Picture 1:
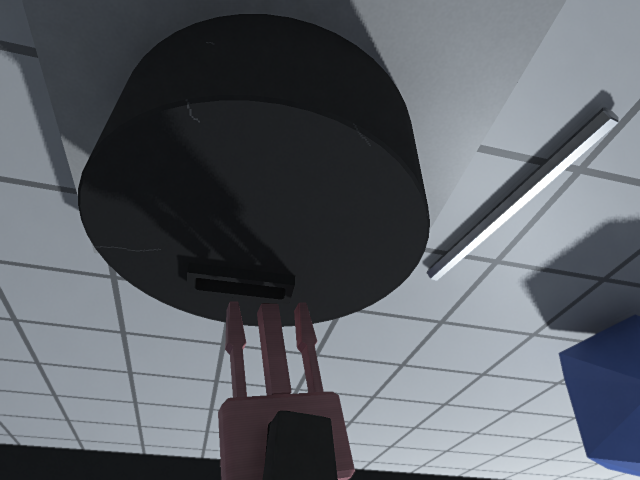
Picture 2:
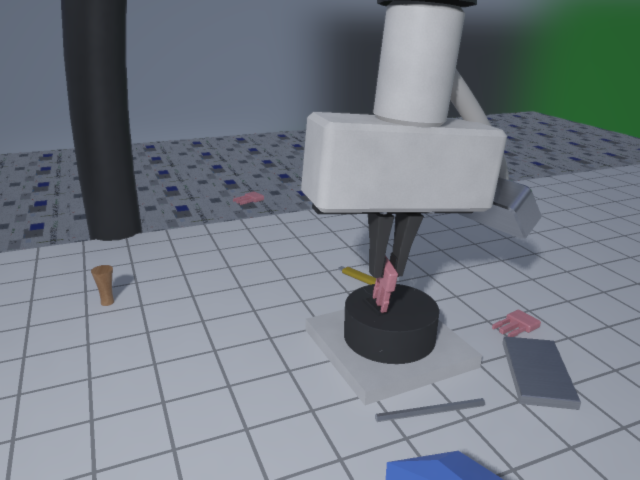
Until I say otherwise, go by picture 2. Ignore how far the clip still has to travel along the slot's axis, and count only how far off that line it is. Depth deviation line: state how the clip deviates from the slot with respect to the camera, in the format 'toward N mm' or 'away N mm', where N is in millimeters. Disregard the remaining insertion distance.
toward 6 mm
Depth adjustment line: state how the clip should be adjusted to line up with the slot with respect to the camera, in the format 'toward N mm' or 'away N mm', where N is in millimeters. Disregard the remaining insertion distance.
away 6 mm
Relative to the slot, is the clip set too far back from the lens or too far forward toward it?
Too far forward toward the lens, 6 mm.
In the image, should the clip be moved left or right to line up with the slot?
Left
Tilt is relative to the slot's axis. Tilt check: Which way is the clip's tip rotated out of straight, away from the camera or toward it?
The tip is rotated 10° away from the camera.
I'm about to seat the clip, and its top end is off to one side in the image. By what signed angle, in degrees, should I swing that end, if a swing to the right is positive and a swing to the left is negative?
-6°
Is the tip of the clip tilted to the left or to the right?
The tip is tilted to the left.
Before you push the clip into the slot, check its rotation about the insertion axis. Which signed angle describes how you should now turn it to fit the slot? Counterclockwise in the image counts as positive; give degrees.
+8°
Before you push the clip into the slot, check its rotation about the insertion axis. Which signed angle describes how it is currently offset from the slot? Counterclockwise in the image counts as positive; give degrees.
-8°
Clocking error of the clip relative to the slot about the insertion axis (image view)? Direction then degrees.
CW 8 deg
